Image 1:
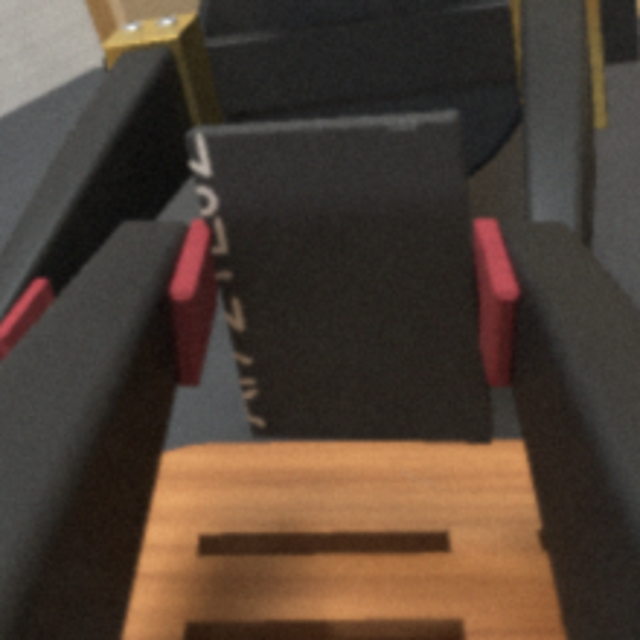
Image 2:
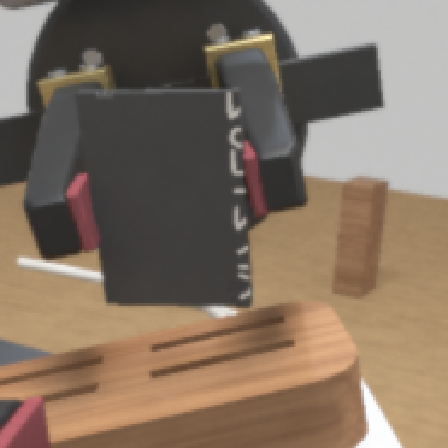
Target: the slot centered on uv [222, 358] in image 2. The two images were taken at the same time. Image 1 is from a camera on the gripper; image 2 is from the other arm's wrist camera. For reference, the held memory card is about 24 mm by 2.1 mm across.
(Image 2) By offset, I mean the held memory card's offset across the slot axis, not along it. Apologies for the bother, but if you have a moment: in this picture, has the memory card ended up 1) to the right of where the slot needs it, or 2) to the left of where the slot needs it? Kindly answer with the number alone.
2
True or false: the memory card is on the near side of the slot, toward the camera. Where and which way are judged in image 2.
True
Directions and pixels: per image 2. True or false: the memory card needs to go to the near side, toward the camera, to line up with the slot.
False
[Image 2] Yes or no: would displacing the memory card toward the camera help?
No
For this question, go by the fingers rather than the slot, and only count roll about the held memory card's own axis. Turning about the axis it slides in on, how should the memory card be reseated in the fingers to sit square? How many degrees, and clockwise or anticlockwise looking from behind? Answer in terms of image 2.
16 degrees anticlockwise
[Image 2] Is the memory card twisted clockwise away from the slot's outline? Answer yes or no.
Yes
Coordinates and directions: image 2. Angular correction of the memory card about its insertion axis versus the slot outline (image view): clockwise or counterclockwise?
counterclockwise
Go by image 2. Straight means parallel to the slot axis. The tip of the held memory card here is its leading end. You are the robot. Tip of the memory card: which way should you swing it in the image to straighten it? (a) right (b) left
a
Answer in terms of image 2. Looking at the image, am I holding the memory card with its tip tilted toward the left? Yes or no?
Yes
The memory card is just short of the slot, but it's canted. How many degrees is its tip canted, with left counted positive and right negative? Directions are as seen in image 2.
+9°
